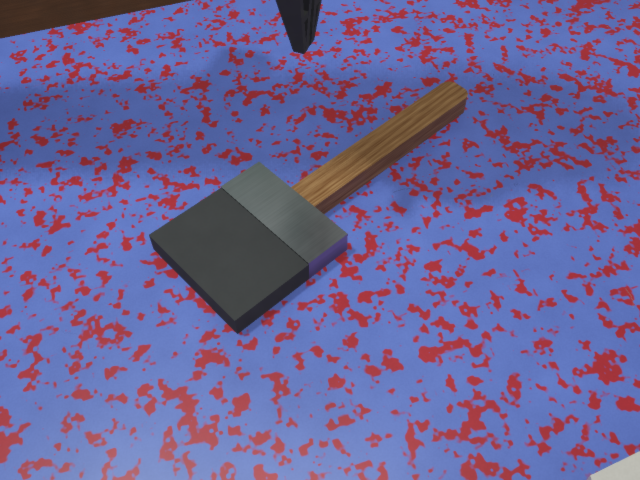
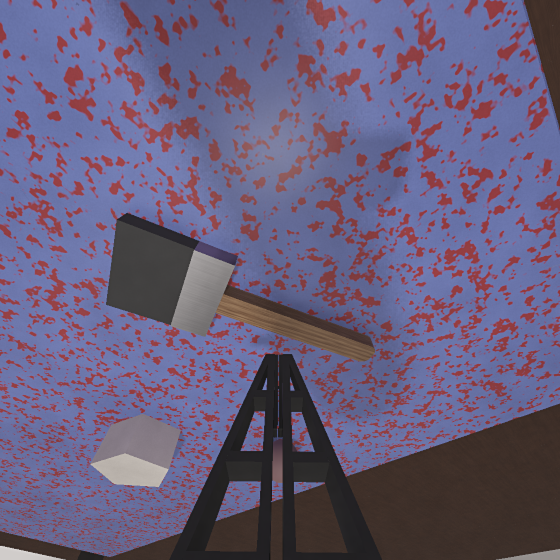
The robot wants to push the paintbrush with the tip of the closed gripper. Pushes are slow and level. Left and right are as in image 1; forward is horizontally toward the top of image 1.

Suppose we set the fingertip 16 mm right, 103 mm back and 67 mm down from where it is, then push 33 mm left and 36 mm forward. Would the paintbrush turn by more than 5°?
Yes.
